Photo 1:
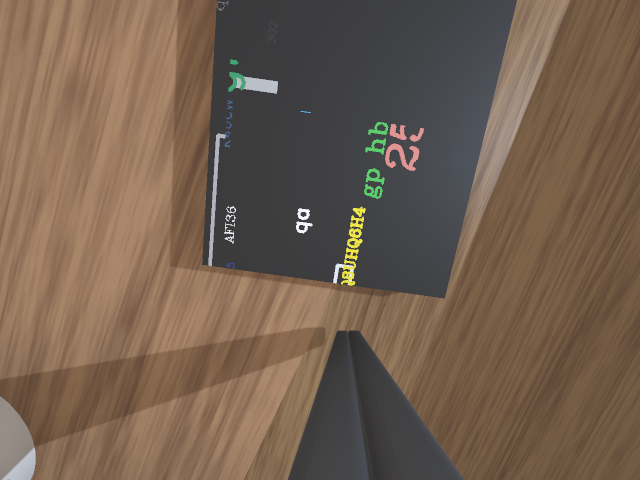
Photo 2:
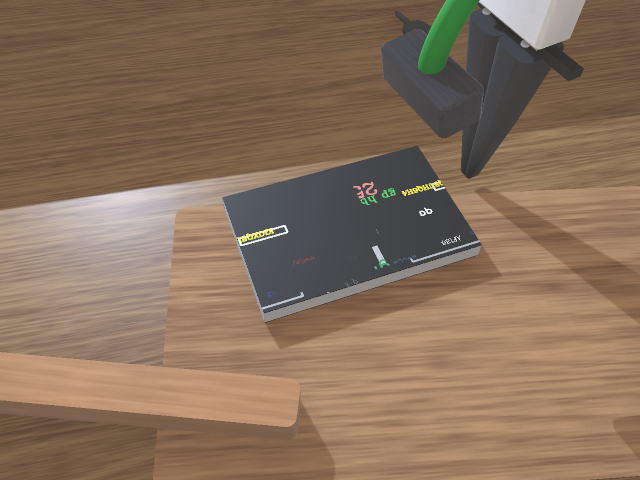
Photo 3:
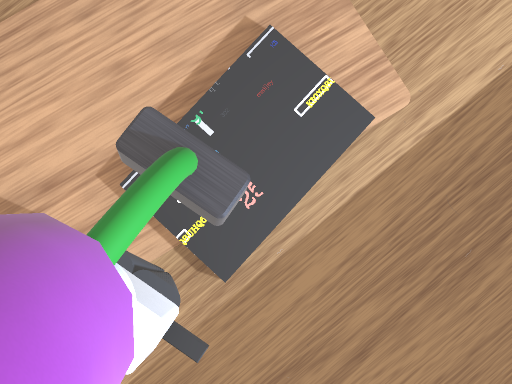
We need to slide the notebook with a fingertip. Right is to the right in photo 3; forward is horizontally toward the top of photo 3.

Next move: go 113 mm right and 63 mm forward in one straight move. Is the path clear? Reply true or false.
false
